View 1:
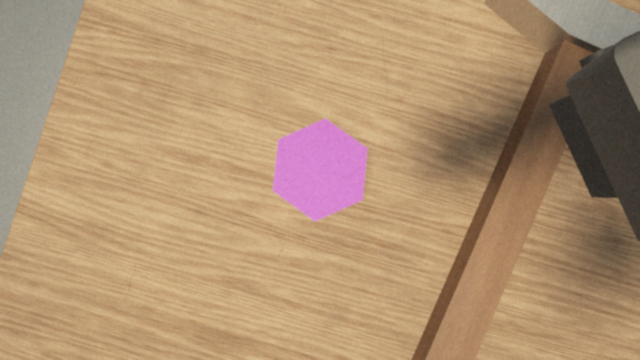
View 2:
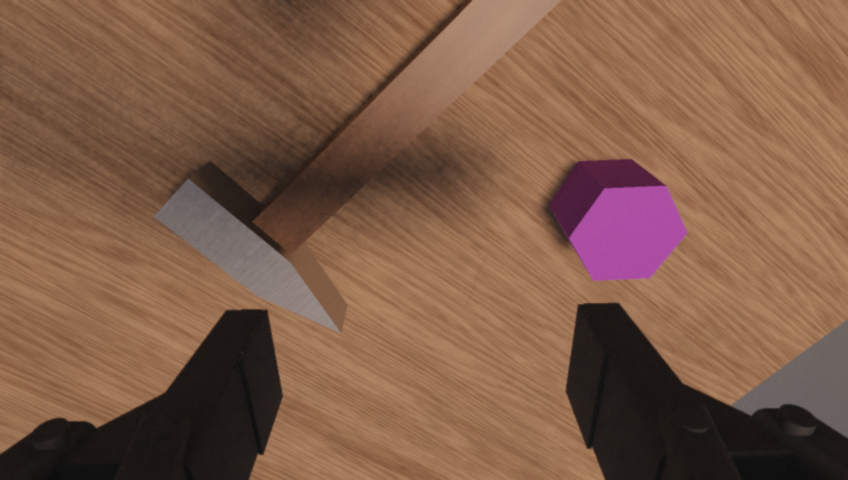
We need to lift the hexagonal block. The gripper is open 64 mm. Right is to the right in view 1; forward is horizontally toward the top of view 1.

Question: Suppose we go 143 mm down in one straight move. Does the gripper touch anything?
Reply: Yes
